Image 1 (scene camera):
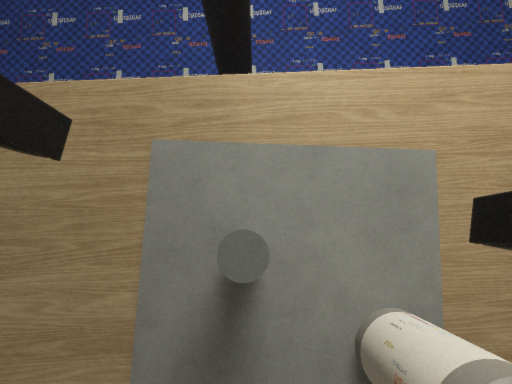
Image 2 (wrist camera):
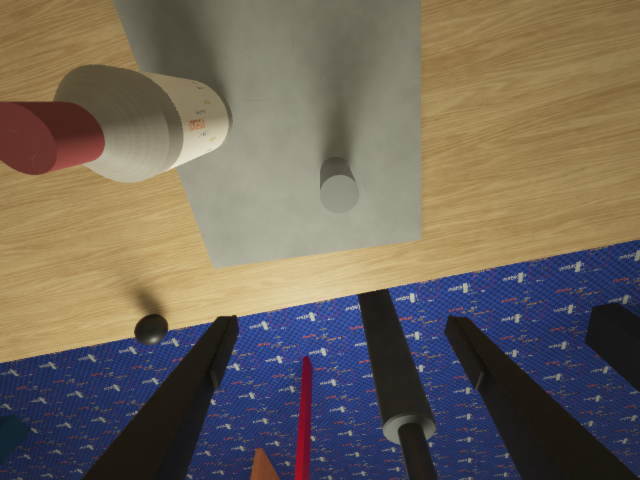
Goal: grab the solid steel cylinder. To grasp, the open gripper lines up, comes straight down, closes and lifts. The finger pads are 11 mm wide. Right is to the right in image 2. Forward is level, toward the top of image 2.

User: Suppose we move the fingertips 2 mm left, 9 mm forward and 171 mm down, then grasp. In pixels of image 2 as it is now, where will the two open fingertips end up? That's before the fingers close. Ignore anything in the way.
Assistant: (280, 197) and (378, 197)

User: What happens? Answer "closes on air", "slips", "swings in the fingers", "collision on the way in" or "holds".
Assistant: slips

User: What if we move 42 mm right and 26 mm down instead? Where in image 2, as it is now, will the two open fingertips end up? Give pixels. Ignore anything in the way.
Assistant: (325, 290) and (502, 291)

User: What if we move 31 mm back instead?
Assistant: (245, 368) and (434, 368)

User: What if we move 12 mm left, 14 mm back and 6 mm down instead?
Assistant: (220, 336) and (412, 336)

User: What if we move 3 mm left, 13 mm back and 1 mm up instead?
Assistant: (234, 345) and (435, 346)

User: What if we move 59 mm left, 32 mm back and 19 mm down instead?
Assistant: (153, 341) and (321, 341)

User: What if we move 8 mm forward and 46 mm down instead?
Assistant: (256, 261) and (418, 261)

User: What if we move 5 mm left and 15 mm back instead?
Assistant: (231, 345) and (429, 346)

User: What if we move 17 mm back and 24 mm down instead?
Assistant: (252, 316) and (423, 317)
